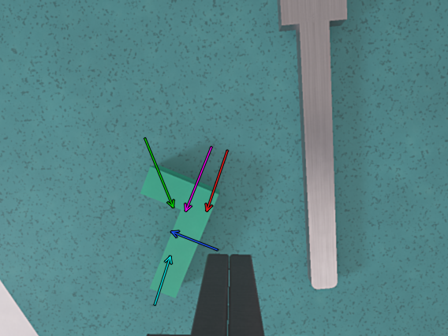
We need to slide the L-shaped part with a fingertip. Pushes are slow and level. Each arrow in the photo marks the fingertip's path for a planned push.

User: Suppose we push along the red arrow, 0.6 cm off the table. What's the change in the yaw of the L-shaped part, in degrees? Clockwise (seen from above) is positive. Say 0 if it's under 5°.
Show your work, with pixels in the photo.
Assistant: The push goes from (227, 150) to (206, 210).
In the photo, it goes mostly down.
The center of mass is at (180, 225).
The push's line passes right of the center of mass.
Pushing down, right of the center of mass, turns it clockwise.
Answer: 9
